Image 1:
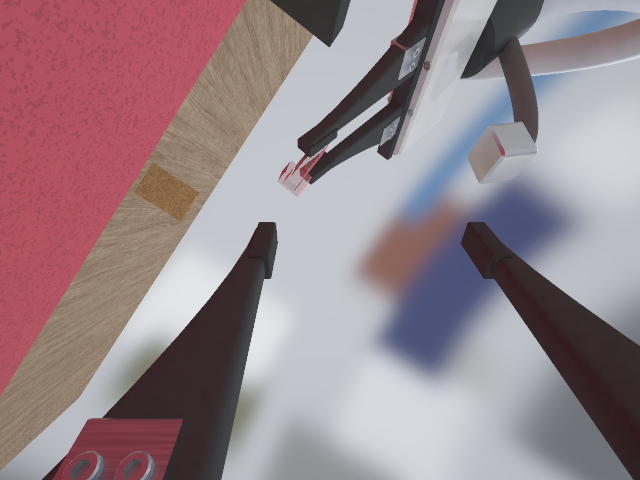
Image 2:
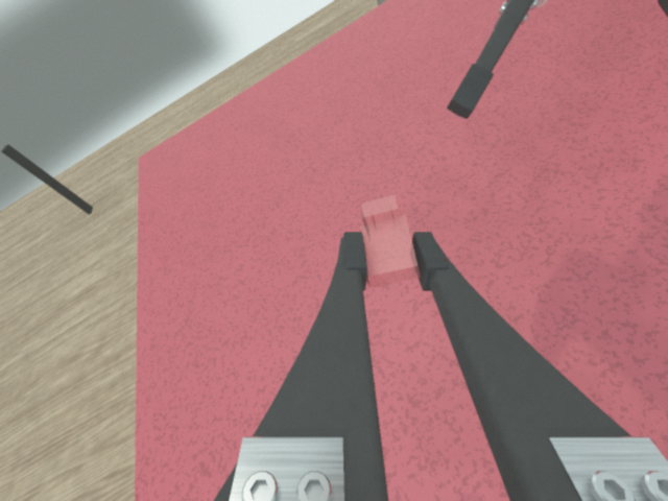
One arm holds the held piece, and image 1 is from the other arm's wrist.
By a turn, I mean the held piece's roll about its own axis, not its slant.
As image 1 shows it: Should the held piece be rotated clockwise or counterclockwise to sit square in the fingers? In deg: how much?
20 deg counterclockwise
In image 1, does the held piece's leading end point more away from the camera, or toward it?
toward
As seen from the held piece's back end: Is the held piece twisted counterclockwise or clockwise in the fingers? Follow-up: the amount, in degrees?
20 deg counterclockwise
